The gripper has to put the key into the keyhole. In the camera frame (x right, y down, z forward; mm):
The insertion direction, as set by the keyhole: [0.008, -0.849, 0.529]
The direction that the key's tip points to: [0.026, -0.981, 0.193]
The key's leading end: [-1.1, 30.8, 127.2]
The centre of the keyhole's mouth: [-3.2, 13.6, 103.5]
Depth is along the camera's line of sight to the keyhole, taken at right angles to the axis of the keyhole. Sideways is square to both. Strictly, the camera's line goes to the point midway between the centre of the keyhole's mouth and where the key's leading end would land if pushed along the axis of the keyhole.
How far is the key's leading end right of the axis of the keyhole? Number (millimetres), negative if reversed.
3
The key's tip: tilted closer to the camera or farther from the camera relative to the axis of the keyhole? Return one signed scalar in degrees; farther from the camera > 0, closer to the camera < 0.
-21
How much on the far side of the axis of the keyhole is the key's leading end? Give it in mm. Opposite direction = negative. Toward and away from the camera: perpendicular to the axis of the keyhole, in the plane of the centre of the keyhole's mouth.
29
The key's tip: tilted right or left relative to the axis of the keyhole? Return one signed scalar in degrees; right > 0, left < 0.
1
